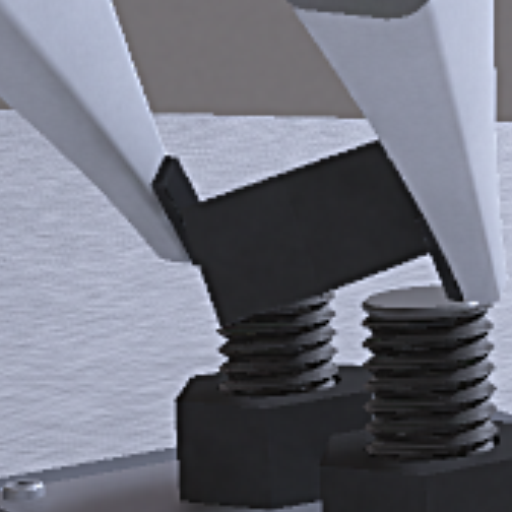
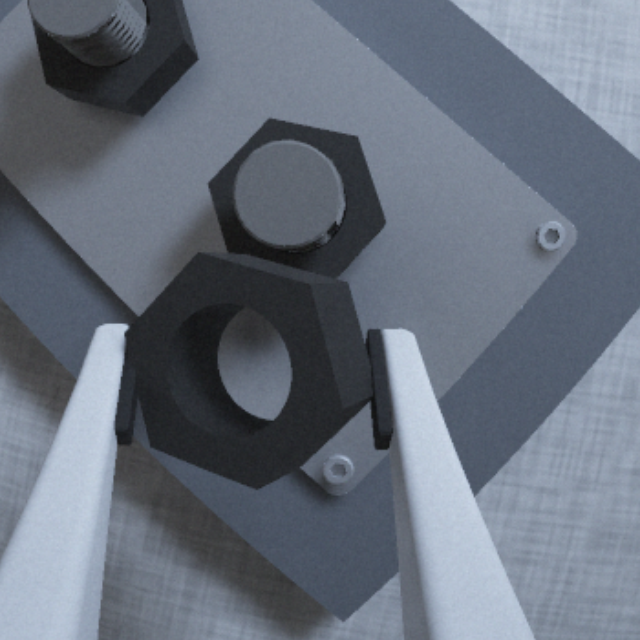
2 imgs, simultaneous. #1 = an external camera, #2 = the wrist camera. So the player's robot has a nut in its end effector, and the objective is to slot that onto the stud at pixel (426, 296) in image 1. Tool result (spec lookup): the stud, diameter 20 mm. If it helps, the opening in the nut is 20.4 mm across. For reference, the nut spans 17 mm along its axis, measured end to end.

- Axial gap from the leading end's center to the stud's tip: 0.78 cm
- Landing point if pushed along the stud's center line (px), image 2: (277, 356)
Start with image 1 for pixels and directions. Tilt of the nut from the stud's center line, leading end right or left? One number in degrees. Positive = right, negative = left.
17
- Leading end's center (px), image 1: (341, 280)
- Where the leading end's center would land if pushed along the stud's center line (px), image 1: (344, 335)
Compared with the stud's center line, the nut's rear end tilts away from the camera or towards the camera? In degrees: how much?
Away, 7°
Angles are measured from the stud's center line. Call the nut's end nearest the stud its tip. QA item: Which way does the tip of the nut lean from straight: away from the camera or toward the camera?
The tip leans 7° toward the camera.
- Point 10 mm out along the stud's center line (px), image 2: (281, 189)
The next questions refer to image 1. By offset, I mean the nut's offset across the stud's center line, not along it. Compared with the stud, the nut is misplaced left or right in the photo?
Left
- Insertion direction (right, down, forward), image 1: [0.03, 1.00, 0.08]
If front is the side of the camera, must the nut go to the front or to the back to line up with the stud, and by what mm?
To the back, 26.0 mm.
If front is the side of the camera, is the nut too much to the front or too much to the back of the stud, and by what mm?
Too much to the front, 26.0 mm.
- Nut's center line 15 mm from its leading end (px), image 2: (232, 369)
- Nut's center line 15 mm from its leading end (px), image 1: (306, 180)
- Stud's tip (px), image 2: (286, 194)
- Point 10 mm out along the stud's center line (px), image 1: (423, 231)
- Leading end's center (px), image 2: (273, 360)
